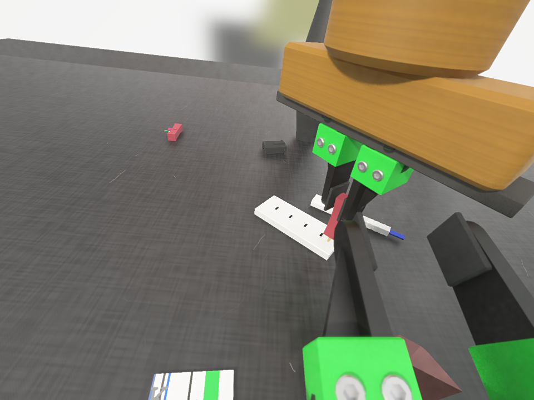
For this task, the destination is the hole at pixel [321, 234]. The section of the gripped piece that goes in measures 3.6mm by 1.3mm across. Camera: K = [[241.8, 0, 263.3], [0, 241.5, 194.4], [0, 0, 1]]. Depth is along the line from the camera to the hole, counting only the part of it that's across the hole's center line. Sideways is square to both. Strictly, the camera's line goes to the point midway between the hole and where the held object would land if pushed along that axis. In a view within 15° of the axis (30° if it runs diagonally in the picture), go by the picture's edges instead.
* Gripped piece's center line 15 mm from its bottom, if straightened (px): (335, 224)
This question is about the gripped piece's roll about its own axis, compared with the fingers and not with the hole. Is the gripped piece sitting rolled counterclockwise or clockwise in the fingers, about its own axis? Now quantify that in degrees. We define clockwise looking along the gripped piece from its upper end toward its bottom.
Can't tell exactly from this view: somewhere between 12.0° clockwise and 52.0° counterclockwise. A closer look or another angle would help.
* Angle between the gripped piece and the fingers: 2.1°
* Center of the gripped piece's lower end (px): (328, 240)
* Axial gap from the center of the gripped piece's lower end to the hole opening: 0 mm
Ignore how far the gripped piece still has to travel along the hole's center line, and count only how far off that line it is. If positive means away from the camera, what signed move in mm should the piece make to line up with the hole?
+3 mm
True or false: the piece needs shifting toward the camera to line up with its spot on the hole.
False
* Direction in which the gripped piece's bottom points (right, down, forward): [-0.12, 0.80, 0.58]
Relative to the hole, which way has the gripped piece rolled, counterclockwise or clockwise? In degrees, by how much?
Can't tell exactly from this view: probably between 28.0° clockwise and 35.0° counterclockwise. I'd look again from closer, or from another side.
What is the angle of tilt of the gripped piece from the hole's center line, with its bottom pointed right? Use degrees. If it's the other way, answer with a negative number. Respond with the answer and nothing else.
-0.6
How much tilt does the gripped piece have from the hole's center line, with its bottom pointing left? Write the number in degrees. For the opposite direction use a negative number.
0.6
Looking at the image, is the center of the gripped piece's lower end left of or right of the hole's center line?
Right
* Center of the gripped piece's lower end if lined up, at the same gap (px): (321, 234)
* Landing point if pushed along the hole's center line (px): (328, 240)
